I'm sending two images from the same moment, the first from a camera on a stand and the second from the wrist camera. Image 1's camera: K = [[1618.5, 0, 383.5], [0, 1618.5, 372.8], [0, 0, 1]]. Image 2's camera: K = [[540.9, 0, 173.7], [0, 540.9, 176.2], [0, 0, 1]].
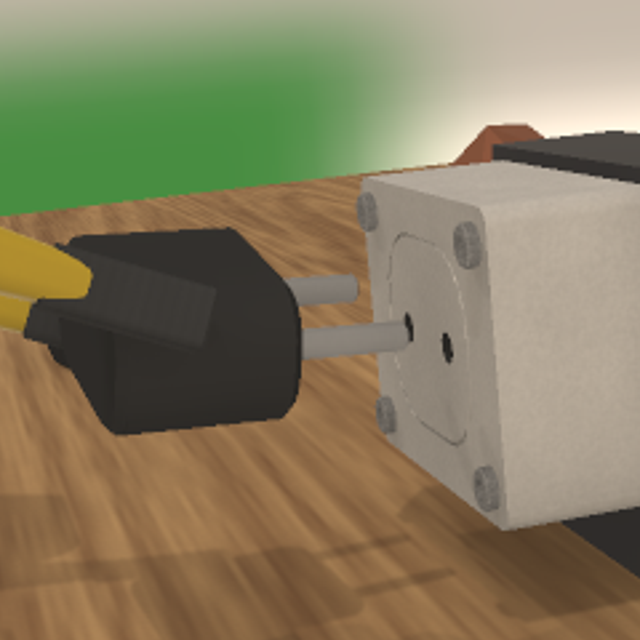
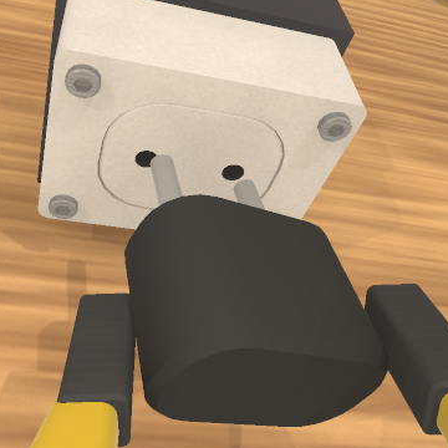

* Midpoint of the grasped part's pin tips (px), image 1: (379, 310)
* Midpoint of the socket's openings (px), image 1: (427, 337)
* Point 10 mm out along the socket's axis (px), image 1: (364, 346)
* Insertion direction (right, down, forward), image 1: [0.95, -0.15, 0.26]
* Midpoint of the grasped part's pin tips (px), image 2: (203, 174)
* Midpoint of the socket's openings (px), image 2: (190, 166)
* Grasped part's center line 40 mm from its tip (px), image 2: (265, 360)
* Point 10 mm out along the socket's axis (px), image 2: (193, 201)
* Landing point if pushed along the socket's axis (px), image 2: (201, 148)
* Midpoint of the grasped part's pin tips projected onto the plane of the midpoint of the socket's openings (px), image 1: (426, 304)

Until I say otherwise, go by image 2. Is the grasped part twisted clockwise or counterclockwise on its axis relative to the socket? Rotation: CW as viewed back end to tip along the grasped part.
Clockwise

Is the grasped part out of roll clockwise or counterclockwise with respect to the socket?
Clockwise

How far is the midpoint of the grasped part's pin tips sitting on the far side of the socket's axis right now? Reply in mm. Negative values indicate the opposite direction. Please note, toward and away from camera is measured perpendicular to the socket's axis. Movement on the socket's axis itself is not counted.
-4.7

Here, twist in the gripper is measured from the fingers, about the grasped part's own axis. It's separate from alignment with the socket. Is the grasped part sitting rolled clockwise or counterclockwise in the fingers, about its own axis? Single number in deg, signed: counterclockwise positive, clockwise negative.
-29

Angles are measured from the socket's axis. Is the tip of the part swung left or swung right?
It's swung left.

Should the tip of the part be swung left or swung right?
It should be swung right.

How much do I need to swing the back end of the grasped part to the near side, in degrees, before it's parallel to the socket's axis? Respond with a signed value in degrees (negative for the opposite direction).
-2

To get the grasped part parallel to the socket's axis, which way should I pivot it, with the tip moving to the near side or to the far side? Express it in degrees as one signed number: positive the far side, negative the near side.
-2

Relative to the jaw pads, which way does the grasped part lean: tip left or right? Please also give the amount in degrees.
Left, 8 degrees

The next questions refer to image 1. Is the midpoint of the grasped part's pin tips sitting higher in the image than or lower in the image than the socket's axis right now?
Higher

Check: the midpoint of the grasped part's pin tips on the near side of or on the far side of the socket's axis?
Near side

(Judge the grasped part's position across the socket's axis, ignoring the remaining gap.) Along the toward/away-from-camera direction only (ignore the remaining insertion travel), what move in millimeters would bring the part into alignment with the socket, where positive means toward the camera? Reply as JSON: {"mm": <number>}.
{"mm": -1.9}
